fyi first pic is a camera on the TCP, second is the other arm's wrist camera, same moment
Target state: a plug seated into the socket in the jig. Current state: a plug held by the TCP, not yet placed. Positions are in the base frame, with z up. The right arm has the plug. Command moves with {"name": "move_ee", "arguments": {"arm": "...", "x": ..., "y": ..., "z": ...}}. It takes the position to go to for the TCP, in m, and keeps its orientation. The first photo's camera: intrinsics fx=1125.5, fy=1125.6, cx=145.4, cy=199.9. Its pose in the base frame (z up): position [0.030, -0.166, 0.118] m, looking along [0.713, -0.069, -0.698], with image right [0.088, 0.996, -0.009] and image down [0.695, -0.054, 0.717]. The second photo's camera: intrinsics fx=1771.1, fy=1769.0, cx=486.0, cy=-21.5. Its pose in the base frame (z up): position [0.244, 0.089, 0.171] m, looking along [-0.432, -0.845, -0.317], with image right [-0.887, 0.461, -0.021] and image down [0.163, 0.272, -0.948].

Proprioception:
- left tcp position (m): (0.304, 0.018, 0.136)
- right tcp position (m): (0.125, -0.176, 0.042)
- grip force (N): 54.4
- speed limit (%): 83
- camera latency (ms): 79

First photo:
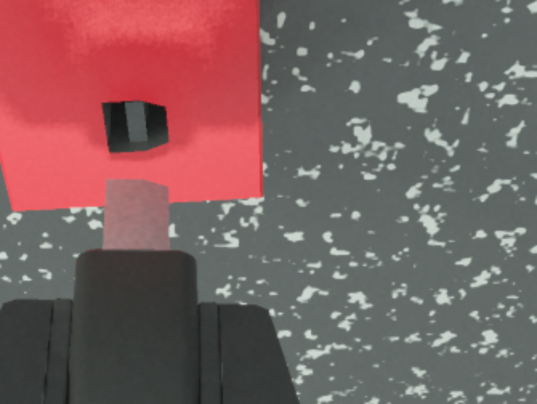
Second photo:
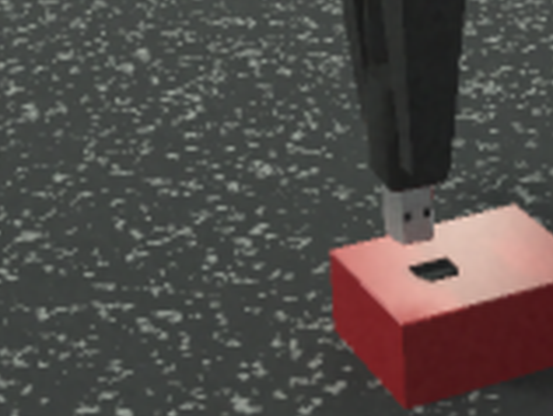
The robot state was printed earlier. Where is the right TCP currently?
(0.125, -0.176, 0.042)
